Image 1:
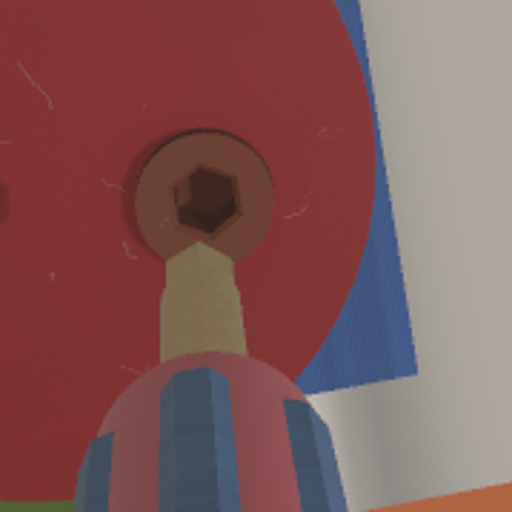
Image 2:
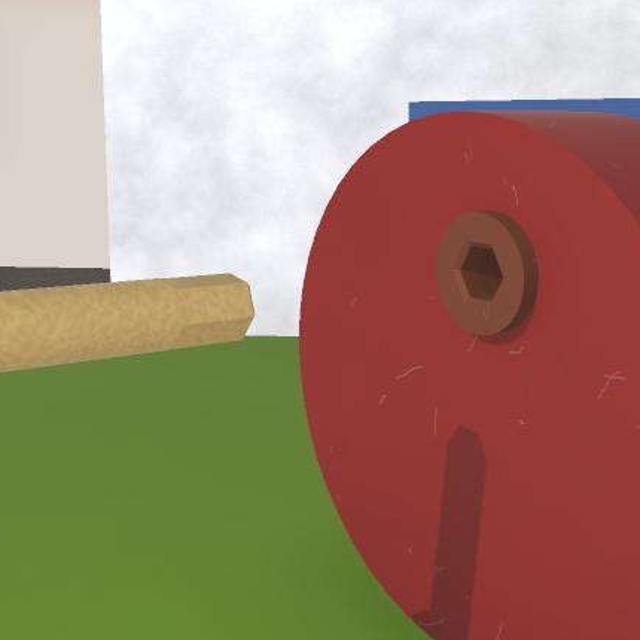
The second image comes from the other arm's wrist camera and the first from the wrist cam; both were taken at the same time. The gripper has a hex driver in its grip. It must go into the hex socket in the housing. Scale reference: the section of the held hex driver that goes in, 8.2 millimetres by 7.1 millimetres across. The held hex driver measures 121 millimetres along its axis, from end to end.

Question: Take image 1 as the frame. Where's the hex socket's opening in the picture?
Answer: (204, 202)

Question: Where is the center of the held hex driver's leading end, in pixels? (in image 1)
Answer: (199, 278)

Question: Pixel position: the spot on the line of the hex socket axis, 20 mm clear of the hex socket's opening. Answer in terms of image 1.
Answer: (203, 243)

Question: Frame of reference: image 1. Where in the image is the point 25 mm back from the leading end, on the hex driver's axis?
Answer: (203, 350)

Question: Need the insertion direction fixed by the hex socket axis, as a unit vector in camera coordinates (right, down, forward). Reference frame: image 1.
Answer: [-0.10, -0.04, 0.99]

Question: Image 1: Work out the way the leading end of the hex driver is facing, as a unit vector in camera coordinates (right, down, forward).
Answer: [-0.12, -0.03, 0.99]

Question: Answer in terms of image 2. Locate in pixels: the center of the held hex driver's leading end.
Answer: (239, 305)

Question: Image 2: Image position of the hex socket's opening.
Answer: (477, 274)

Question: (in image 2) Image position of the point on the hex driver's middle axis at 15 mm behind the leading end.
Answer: (122, 318)

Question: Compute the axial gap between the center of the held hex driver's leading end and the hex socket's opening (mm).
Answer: 38.5 mm

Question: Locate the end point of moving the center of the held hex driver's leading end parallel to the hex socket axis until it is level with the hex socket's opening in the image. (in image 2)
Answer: (471, 274)

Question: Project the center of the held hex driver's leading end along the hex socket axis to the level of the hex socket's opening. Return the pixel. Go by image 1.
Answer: (201, 192)

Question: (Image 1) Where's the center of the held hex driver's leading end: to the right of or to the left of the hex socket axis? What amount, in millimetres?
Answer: left, 0.4 mm

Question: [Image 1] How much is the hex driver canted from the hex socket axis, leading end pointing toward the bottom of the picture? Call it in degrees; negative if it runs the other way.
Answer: 0

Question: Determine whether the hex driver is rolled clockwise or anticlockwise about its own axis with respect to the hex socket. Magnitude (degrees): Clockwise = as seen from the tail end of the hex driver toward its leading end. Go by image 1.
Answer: clockwise, 8°

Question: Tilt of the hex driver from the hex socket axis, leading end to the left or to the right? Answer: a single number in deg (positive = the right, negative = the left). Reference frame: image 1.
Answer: -1

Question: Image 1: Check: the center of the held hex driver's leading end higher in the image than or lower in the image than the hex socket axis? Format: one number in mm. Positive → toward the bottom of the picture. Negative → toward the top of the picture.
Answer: -1.2

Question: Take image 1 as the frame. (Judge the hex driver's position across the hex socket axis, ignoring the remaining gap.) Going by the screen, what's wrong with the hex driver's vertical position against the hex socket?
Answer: It's high
